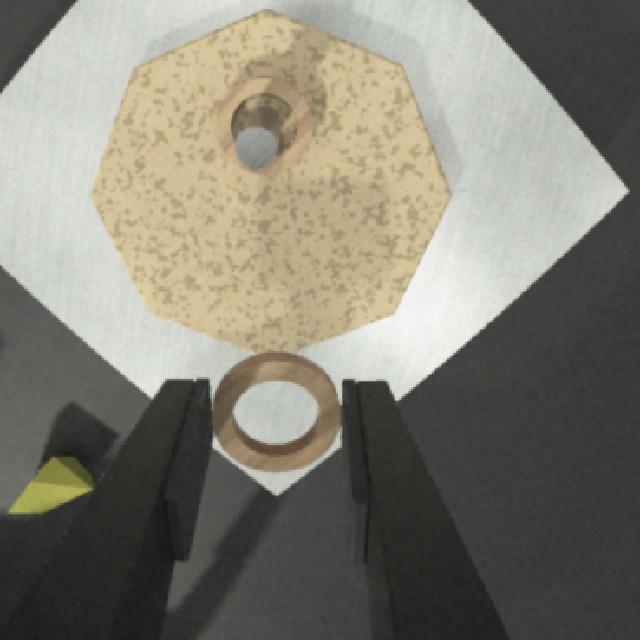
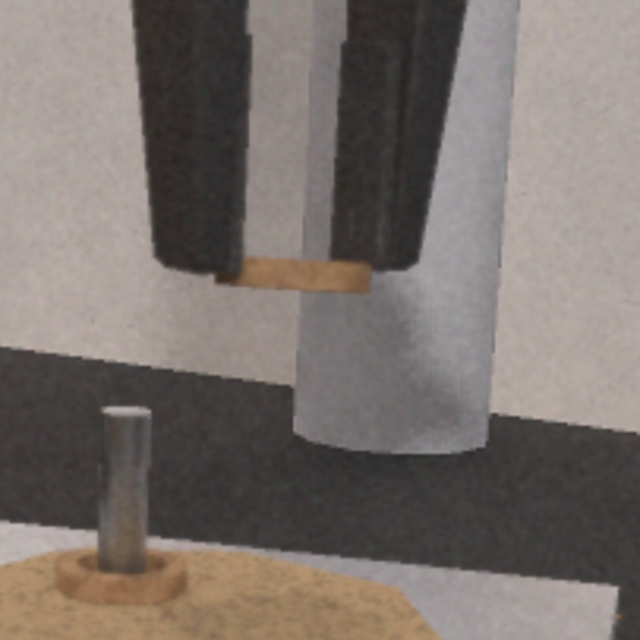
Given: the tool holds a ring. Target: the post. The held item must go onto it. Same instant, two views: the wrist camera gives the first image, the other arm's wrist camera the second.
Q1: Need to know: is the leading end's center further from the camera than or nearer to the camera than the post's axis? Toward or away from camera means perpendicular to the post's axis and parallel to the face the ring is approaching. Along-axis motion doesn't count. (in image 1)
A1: Further
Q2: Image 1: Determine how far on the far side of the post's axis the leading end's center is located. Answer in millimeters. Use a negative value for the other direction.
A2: 41.1
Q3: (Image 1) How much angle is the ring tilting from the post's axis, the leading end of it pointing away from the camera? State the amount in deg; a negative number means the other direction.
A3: 5
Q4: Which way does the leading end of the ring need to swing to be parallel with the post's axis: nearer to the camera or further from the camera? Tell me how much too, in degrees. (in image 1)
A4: 5° nearer
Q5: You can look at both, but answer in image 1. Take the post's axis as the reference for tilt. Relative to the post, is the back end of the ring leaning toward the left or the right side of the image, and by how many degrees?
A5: Toward the right side, 3 degrees
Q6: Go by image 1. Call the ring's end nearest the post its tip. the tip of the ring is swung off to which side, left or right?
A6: left
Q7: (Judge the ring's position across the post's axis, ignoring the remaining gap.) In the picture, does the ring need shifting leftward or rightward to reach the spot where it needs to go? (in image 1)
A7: It needs shifting leftward.
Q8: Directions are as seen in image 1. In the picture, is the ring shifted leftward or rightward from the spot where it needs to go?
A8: It's shifted rightward.
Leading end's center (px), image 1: (276, 407)
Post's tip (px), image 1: (255, 147)
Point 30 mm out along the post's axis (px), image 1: (241, 184)
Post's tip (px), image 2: (126, 410)
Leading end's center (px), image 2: (291, 289)
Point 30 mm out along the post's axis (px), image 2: (131, 229)
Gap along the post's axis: 25.1 mm
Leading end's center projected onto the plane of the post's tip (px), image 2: (283, 458)
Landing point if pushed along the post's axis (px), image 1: (280, 344)
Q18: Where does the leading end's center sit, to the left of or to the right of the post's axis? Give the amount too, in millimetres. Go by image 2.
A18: 24.9 mm right
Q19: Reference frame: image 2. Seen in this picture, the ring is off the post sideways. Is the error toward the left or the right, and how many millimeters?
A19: Toward the right, 24.9 mm
